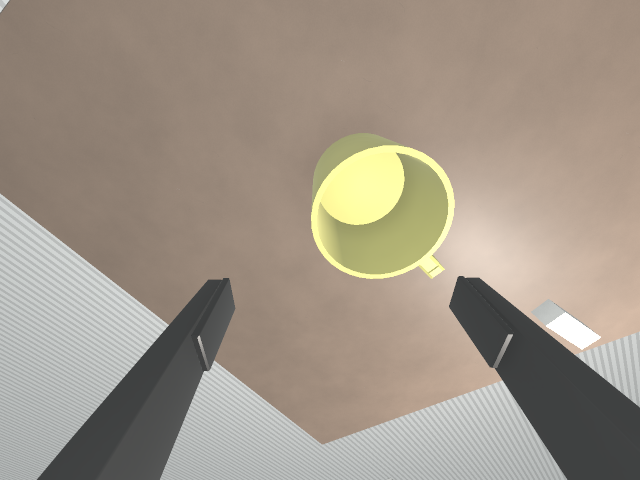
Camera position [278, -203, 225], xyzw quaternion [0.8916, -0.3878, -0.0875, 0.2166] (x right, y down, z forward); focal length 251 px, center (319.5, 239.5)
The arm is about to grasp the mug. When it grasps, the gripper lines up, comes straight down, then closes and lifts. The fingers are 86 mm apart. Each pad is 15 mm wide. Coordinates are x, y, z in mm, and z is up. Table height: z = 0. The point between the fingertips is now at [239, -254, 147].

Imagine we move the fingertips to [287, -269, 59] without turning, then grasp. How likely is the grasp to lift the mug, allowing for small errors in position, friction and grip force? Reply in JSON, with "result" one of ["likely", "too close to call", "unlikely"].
{"result": "unlikely"}

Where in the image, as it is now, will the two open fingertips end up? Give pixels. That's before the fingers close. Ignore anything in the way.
[334, 177] and [464, 177]
